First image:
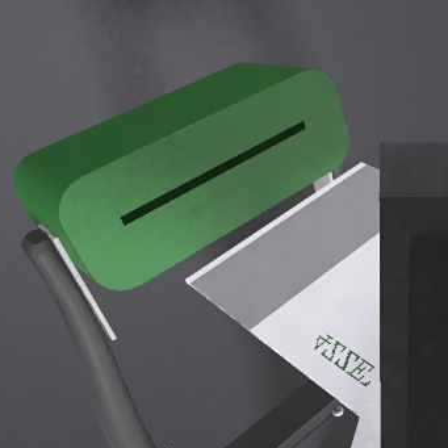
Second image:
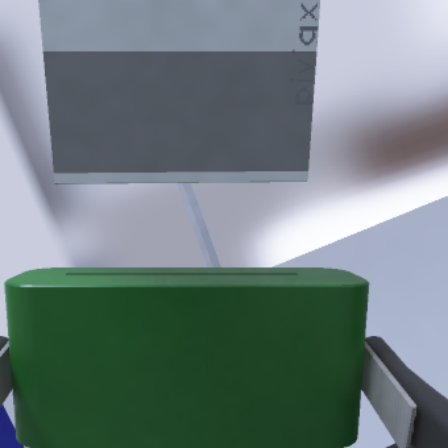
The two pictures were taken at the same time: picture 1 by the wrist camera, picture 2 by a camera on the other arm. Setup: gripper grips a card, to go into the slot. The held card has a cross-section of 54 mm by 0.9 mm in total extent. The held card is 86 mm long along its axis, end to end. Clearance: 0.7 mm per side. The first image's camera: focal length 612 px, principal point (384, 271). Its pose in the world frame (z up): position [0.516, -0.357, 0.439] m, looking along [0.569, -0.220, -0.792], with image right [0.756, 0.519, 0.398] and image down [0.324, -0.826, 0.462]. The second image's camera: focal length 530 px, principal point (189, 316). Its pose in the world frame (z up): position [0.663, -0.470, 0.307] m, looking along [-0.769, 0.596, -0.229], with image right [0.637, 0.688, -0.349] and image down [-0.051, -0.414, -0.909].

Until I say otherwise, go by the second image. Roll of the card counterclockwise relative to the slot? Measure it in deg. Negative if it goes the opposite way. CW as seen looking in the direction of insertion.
3
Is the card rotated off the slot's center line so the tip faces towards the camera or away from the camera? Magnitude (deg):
away, 7 degrees
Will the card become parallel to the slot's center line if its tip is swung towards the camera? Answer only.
yes
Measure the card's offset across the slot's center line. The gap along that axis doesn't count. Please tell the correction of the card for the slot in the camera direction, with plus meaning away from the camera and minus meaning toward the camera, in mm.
+9.3 mm
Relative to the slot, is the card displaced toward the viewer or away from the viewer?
Toward the viewer
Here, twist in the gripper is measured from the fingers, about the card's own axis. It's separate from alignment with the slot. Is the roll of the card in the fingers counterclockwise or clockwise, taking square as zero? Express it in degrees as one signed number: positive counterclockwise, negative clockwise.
20
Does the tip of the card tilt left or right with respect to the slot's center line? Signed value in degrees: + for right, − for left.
0
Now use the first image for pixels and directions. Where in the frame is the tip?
(280, 217)
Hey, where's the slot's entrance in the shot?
(221, 168)
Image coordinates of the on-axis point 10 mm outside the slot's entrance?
(241, 175)
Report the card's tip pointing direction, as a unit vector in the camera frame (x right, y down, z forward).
[-0.70, -0.38, 0.60]
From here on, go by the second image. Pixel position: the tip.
(182, 182)
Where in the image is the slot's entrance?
(181, 274)
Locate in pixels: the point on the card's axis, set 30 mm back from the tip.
(181, 24)
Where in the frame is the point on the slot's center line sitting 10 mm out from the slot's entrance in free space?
(181, 231)
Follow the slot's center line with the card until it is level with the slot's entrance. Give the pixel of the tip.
(182, 279)
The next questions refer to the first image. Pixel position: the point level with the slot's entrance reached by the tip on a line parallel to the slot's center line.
(235, 199)
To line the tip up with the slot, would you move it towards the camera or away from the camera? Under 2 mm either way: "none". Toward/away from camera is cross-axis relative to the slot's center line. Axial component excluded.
towards
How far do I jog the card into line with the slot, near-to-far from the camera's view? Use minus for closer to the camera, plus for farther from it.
-6.8 mm
